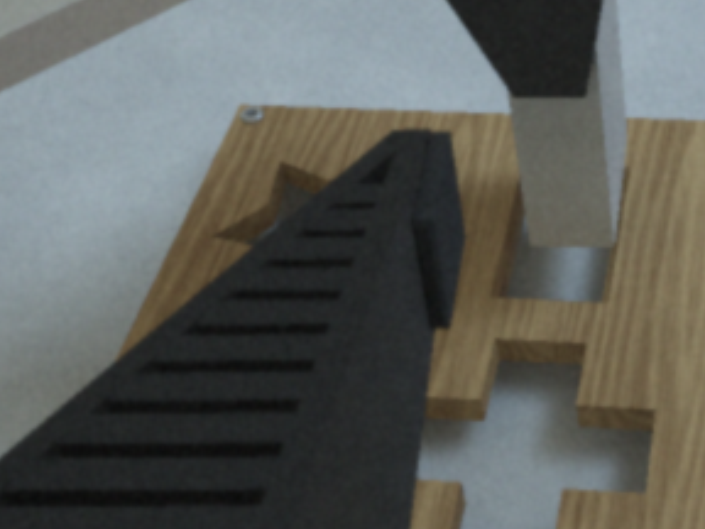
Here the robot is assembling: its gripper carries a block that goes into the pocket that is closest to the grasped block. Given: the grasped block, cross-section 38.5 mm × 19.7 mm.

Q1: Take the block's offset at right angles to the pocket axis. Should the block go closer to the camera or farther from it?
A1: Closer

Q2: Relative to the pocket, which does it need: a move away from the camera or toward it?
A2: toward

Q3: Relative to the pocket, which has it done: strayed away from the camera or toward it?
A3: away

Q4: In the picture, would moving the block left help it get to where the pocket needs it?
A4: Yes

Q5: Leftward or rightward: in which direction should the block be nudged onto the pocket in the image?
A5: Leftward
